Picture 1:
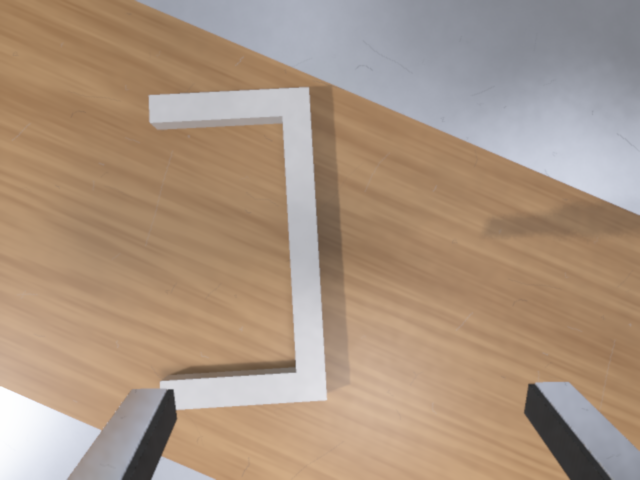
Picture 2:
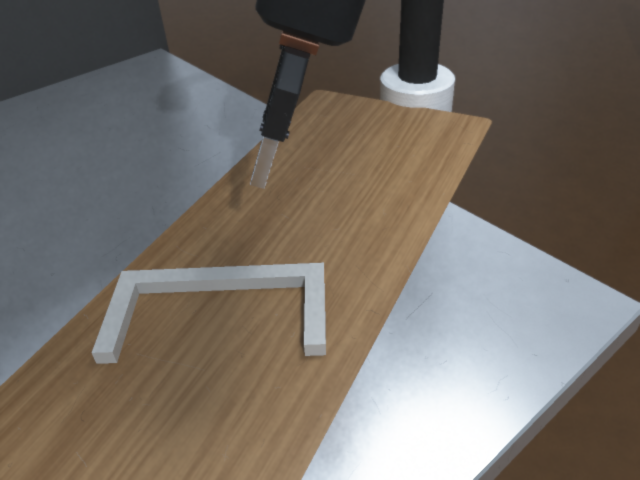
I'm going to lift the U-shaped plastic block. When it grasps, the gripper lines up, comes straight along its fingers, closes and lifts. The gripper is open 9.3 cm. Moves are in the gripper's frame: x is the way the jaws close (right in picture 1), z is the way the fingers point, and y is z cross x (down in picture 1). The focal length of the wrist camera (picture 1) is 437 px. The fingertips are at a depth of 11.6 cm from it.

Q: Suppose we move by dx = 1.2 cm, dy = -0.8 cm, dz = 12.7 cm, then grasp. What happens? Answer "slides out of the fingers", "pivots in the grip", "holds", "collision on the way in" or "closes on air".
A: holds
